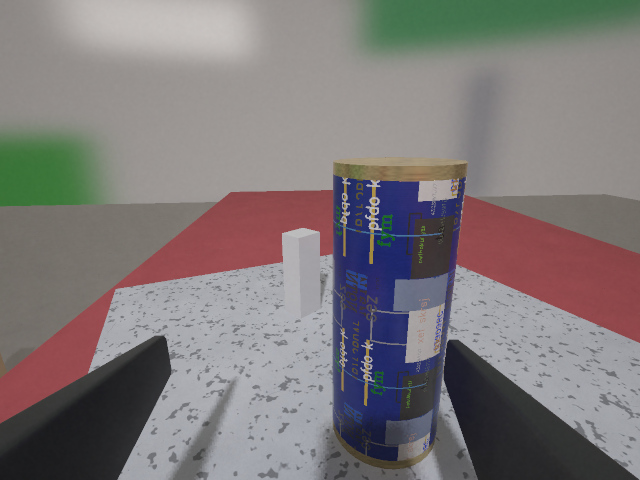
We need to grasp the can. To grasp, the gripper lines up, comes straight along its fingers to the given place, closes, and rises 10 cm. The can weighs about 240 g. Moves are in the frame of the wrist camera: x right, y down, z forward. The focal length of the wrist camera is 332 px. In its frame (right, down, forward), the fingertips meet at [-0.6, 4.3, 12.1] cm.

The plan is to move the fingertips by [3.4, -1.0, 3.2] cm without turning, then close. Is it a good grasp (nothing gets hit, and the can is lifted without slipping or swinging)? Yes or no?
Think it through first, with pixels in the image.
Open fingertips: [272, 308] and [493, 311]
Their height above the table: 6.7 cm
Way in: clear.
The fingers overlap it by 2.4 cm from their tips.
Width at the pads: 5.1 cm
Once gripped, the pads press on it about 5° from head-on.
Weight: about 240 g
Center of mass: [389, 307]
The pads can hold that.
Answer: Yes

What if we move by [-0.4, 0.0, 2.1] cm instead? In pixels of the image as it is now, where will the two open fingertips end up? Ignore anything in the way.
[181, 337] and [417, 341]

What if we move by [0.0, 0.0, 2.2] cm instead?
[191, 337] and [425, 340]
